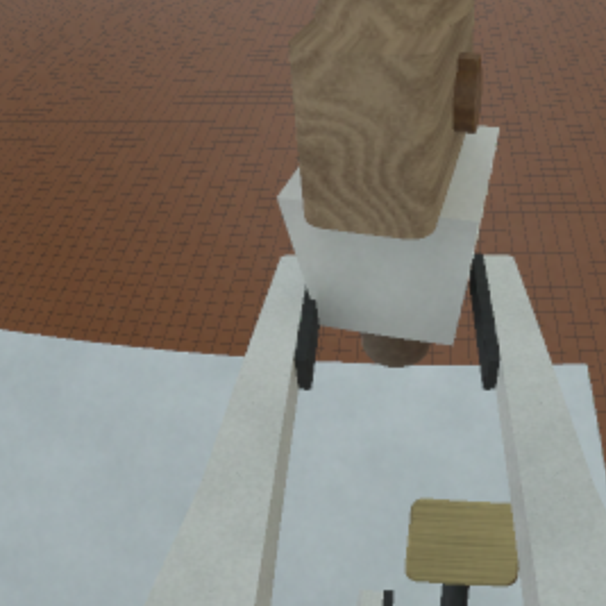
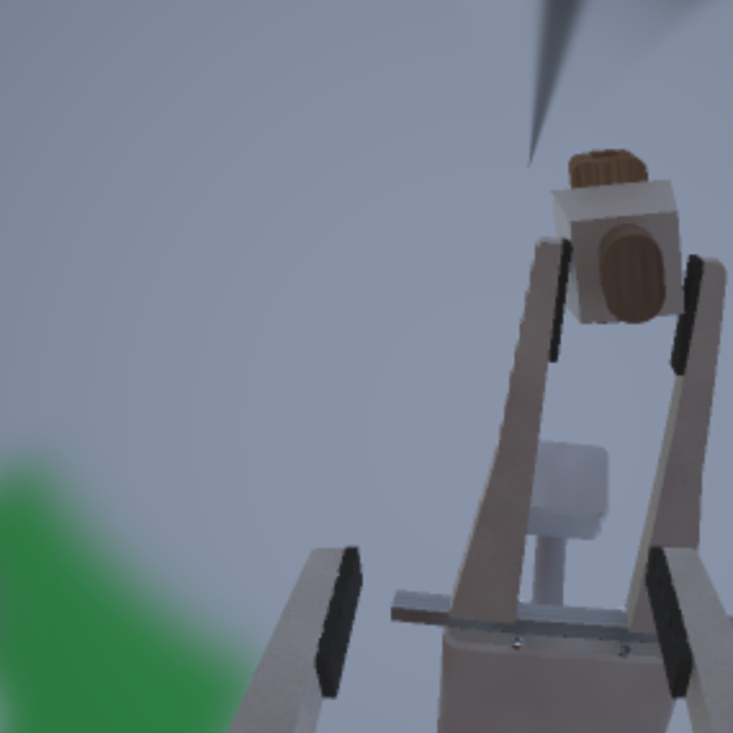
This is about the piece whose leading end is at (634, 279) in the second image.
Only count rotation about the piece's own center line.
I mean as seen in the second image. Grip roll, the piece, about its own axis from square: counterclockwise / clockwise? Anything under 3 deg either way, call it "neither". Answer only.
Counterclockwise
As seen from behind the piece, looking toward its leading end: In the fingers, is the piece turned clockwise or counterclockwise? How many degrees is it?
Clockwise, 13.2 deg
